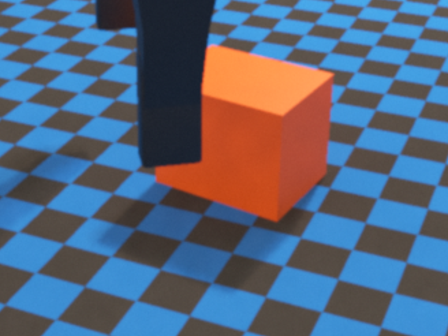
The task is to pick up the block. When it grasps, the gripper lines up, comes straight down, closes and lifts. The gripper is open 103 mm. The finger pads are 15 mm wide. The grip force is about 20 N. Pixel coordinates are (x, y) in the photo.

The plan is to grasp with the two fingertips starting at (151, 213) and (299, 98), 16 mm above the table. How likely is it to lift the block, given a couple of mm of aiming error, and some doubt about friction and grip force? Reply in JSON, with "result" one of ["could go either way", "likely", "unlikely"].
{"result": "likely"}
